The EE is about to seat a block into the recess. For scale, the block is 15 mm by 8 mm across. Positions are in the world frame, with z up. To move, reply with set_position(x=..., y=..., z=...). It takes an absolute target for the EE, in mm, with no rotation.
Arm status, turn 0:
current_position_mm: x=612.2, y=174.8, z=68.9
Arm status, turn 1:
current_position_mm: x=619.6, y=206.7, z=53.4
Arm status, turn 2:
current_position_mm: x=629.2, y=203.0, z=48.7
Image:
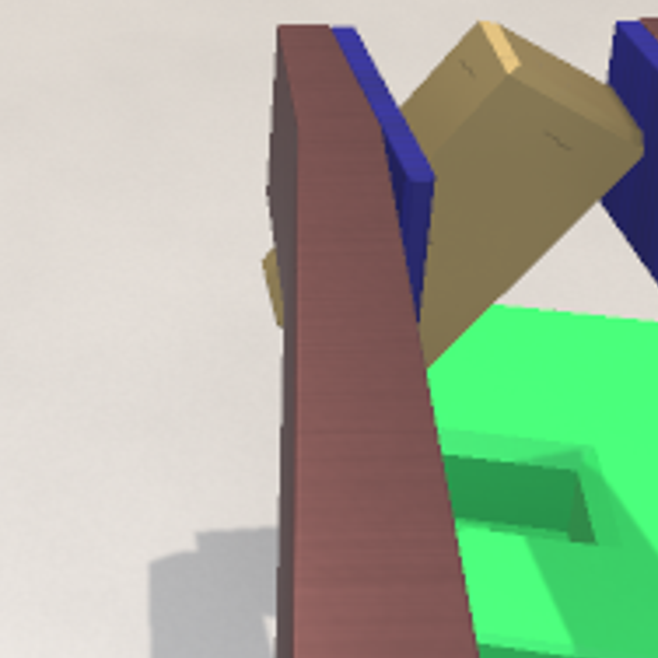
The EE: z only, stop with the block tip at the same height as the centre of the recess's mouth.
set_position(x=629.2, y=203.0, z=34.3)
